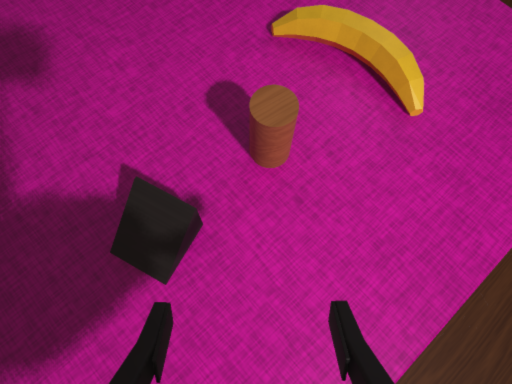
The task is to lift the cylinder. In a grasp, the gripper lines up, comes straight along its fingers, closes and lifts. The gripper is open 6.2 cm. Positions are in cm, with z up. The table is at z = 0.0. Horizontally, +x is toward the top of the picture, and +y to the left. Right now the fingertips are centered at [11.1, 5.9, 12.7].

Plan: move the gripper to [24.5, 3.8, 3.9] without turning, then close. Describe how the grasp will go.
It's held firmly, and lifts cleanly.
